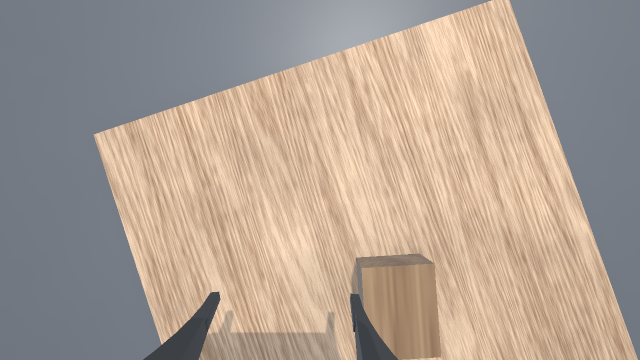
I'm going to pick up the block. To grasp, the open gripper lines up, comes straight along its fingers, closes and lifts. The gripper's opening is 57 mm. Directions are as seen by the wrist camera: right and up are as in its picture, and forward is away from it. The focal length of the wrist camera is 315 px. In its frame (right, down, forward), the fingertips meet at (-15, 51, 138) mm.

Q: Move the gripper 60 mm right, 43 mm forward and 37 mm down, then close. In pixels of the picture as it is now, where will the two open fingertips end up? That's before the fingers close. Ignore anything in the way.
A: (348, 333) and (448, 334)

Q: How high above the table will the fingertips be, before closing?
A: 18 mm

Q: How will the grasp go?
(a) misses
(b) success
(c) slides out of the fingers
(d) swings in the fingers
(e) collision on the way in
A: b

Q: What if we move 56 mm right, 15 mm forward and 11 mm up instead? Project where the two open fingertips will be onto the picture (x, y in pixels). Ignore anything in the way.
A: (345, 260) and (462, 261)

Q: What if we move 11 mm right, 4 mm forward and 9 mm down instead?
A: (246, 311) and (373, 313)

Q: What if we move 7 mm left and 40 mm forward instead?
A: (230, 269) and (331, 270)

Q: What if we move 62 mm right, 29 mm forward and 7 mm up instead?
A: (354, 262) and (462, 264)

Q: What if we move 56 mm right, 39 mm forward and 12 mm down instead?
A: (342, 290) and (443, 291)

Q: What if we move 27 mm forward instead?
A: (236, 276) and (345, 277)

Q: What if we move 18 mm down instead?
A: (219, 335) and (350, 337)
